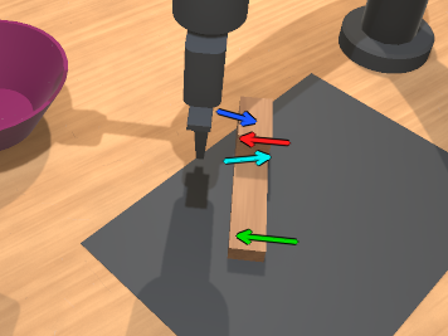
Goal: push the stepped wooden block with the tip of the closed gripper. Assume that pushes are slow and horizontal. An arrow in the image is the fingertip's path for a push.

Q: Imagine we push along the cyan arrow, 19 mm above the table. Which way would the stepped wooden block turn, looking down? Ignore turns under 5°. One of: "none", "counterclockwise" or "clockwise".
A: none
